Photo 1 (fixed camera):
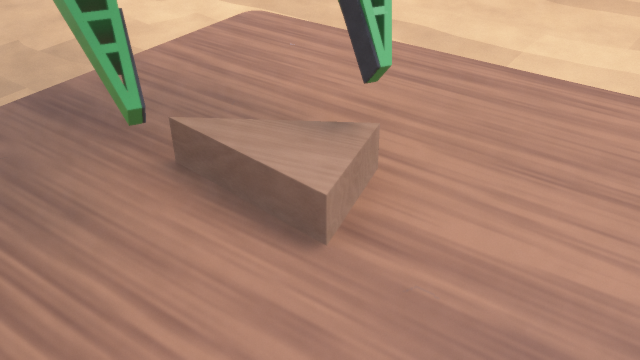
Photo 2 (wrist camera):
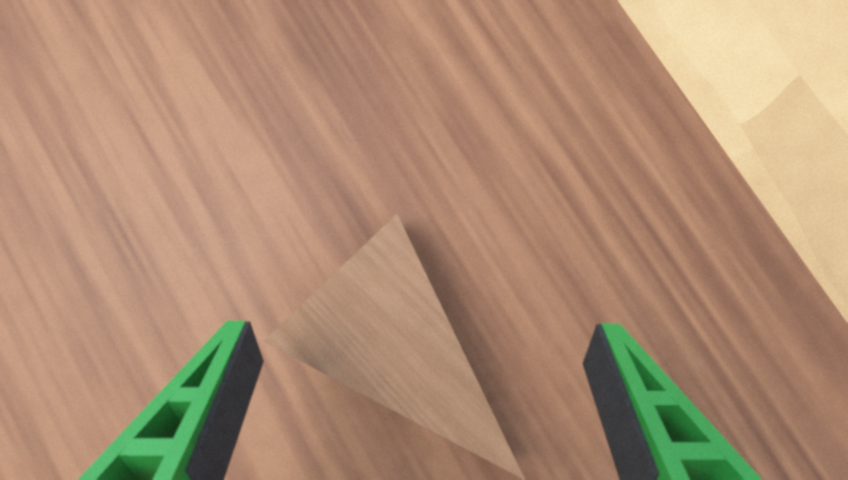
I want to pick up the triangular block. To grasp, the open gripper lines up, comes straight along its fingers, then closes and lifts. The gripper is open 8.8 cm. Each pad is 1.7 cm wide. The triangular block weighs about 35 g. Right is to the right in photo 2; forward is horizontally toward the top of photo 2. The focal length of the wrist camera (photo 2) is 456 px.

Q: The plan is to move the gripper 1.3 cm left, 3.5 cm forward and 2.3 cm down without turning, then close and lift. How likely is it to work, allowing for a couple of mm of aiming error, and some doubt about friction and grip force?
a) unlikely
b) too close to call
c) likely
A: a

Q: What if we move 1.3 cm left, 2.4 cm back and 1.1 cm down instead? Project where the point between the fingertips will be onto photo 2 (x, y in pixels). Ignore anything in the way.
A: [376, 424]

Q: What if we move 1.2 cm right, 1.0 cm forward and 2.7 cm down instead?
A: [458, 303]

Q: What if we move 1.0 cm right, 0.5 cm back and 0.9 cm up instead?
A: [464, 367]
